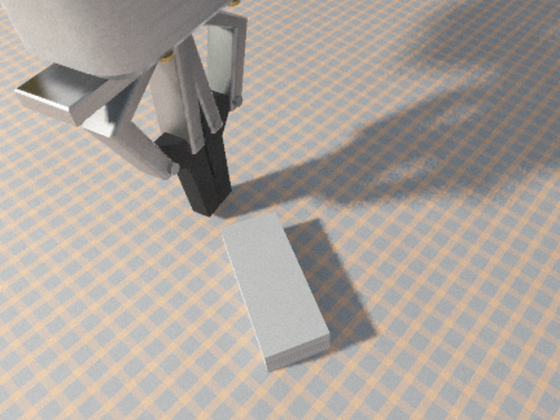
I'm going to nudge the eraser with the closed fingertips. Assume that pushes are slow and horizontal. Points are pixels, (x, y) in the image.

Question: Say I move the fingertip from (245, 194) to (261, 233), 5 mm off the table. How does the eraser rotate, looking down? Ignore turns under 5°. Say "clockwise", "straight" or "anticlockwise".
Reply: straight
